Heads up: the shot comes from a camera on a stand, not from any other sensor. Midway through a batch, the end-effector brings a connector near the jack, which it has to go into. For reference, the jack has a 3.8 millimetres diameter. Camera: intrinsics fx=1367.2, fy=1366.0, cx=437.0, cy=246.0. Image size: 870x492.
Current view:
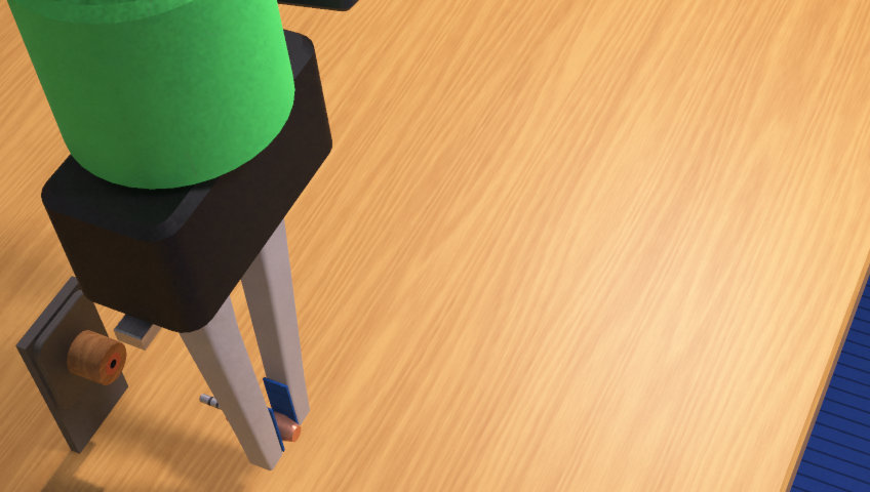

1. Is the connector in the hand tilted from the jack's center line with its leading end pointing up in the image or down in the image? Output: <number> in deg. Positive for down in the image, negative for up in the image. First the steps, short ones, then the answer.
Leading end at [201, 397]
30 mm back along its center line: [269, 423]
If it were straight, that would be at [269, 423]
The difference has a component of 0.0 px down in the image
At about 2.75 px/mm, that's 0.0 / 2.75 = 0.0 mm
Its tail end leans asin(0.0 / 30) = 0° that way
=> 0
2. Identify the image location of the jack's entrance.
[113, 363]
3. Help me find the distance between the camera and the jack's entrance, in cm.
54.3 cm
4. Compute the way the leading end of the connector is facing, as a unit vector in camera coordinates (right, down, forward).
[-0.90, -0.29, 0.33]
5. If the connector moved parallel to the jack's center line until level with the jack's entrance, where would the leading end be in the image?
[113, 363]
